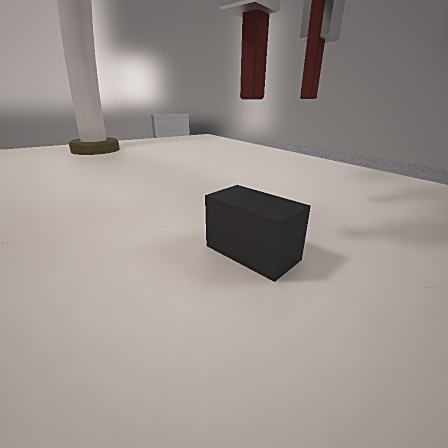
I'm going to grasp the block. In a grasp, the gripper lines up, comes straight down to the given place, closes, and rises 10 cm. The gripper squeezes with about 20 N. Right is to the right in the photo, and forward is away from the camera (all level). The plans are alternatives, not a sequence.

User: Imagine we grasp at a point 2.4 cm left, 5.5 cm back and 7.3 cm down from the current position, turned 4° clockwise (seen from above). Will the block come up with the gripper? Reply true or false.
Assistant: true

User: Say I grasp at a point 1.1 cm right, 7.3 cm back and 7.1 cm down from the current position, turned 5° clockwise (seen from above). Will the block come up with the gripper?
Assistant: No

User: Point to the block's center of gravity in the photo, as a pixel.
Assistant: (253, 227)
